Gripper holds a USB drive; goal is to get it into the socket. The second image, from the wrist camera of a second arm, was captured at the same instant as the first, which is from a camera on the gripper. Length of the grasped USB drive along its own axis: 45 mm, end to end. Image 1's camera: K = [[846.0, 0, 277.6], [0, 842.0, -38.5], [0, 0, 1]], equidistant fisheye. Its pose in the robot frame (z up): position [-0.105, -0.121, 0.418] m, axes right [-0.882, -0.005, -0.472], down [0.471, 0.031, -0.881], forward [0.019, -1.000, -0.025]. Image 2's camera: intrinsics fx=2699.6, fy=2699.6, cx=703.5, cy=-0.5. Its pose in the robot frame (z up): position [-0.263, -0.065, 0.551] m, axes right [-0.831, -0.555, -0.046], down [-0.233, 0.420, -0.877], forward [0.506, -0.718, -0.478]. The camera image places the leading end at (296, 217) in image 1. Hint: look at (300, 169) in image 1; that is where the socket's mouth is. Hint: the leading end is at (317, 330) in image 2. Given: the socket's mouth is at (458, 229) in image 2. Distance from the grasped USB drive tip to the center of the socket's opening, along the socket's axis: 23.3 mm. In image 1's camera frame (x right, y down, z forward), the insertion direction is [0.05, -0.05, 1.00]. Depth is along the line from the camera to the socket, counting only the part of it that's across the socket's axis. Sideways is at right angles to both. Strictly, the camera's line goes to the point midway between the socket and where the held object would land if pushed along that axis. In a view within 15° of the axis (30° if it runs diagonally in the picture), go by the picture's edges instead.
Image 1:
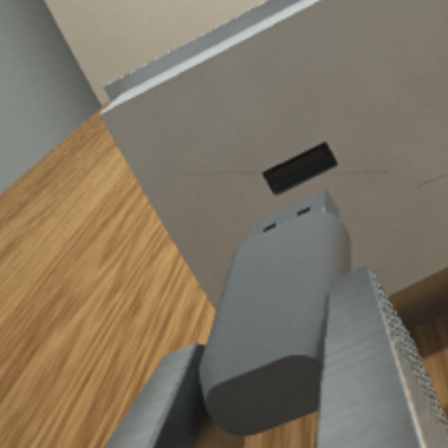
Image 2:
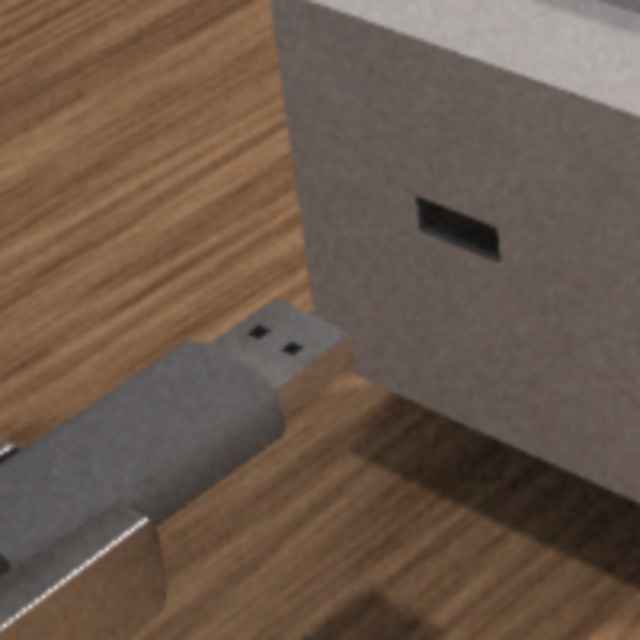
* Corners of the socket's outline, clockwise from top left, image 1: (261, 172), (325, 140), (339, 165), (274, 196)
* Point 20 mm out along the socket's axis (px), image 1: (296, 208)
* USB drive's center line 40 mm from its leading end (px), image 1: (274, 367)
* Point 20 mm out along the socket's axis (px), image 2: (337, 314)
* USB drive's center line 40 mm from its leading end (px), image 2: (24, 532)
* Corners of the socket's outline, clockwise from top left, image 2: (415, 195), (497, 227), (501, 264), (419, 231)
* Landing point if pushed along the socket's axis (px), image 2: (458, 231)
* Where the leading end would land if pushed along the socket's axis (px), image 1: (300, 170)
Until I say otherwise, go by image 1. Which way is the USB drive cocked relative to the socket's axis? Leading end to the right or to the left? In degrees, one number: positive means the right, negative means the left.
1
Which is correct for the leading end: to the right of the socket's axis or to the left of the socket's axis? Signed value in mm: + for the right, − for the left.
0.1
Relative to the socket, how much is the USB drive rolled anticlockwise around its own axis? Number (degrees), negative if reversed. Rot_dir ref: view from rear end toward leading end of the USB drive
1
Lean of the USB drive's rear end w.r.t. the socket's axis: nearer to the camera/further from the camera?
Further
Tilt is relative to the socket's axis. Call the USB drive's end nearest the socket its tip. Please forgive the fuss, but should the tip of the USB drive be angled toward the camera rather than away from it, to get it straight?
No
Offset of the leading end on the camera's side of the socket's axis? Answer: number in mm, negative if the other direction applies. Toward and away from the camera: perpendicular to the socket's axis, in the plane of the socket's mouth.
-0.2
